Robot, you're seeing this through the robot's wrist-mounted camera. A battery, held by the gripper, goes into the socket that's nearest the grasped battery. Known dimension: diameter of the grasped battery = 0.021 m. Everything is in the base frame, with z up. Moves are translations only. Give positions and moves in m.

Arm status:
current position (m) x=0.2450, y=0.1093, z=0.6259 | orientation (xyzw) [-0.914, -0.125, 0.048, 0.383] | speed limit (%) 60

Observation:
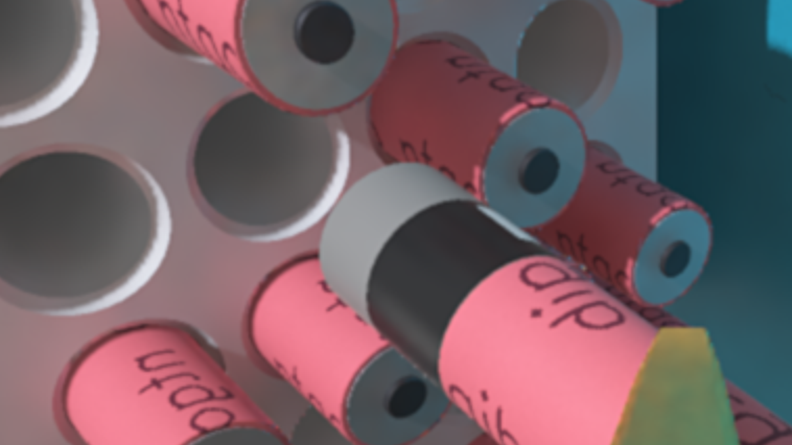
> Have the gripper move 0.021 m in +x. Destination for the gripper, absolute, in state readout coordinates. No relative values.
x=0.2660, y=0.1093, z=0.6259
